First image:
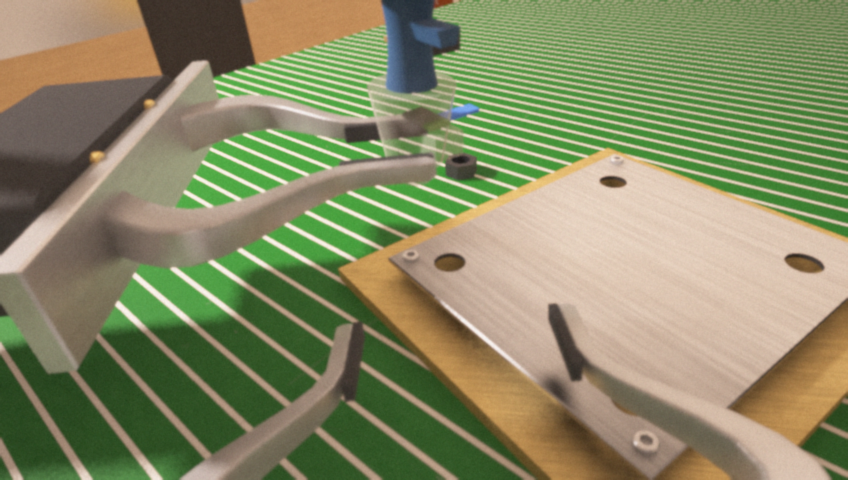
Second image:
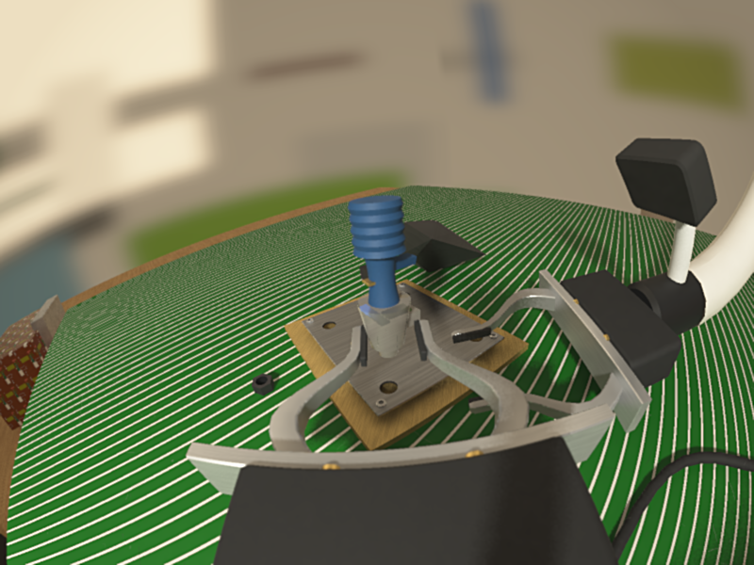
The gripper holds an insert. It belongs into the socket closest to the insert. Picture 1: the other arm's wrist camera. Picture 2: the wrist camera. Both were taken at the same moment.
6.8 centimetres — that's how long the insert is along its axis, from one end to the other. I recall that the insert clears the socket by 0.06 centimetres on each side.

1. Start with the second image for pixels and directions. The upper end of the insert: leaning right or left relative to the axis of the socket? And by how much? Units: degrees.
Right, 1°
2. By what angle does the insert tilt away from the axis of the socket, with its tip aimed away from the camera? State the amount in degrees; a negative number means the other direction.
-2
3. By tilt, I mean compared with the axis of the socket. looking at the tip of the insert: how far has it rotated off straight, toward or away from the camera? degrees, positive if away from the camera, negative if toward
-2°
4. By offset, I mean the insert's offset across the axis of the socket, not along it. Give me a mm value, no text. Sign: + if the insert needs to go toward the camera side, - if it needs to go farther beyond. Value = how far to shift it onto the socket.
-9
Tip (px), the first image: [415, 178]
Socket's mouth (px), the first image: [449, 262]
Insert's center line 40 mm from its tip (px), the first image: [409, 30]
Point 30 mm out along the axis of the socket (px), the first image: [445, 178]
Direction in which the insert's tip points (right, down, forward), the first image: [0.03, 0.82, 0.57]
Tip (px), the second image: [388, 352]
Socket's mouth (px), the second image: [388, 387]
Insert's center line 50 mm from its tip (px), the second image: [379, 246]
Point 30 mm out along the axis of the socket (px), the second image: [383, 344]
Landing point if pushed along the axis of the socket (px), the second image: [393, 398]
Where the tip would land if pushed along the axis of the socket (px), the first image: [423, 268]
